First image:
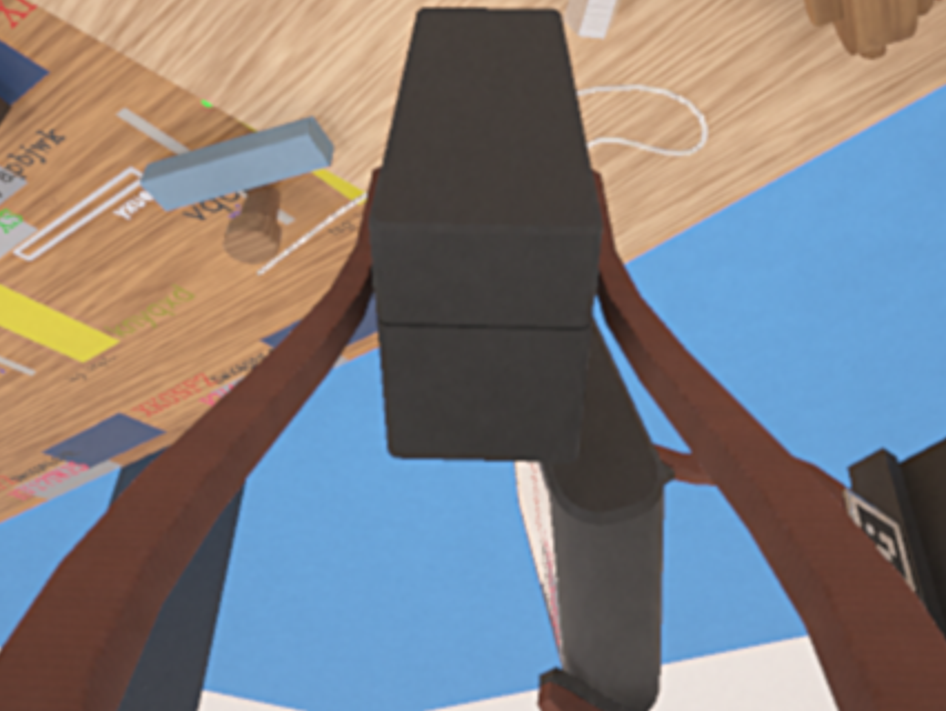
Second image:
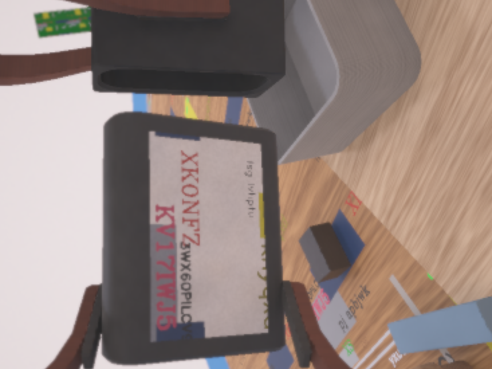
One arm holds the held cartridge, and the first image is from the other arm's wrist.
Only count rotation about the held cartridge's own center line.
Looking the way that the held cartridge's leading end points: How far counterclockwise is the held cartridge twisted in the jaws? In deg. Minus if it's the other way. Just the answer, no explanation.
-25
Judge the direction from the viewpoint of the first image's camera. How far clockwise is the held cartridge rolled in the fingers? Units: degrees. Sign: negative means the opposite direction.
-25
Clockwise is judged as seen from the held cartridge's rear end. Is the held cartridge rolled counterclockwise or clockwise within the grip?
Clockwise
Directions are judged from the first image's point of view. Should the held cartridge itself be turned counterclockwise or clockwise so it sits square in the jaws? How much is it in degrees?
25° clockwise
